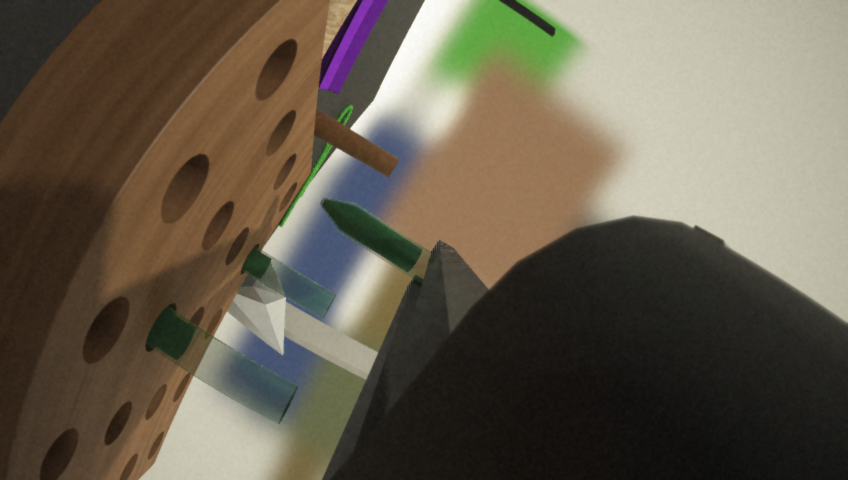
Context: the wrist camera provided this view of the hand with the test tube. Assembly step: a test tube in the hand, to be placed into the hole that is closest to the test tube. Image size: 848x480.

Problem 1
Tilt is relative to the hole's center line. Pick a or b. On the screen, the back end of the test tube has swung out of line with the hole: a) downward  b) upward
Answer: a

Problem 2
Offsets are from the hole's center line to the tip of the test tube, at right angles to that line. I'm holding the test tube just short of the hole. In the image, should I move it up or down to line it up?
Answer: up
